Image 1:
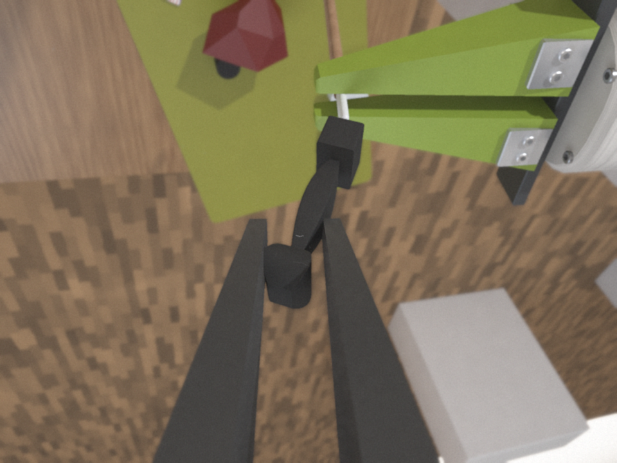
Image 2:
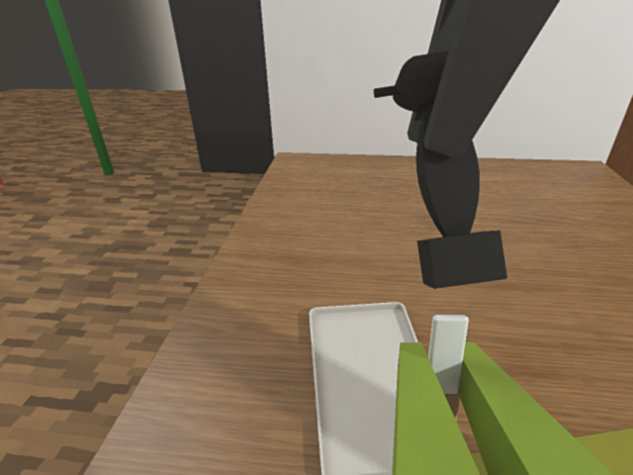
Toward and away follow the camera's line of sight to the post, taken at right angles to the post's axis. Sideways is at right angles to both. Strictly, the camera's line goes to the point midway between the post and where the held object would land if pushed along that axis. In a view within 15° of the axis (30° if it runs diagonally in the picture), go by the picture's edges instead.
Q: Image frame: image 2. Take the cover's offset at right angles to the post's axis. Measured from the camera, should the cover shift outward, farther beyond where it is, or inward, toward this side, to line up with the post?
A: Inward
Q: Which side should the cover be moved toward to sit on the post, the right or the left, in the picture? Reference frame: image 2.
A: left
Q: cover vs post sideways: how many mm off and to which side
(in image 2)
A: 2 mm, right
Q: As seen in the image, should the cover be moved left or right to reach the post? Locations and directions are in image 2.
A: Left
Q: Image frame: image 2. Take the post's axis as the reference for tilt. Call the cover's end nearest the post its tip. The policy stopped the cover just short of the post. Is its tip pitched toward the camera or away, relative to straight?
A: Its tip is pitched toward the camera.
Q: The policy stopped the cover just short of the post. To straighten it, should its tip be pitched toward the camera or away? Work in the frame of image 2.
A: Its tip should be pitched away from the camera.
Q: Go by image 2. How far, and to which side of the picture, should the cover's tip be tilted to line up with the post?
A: 15° to the left
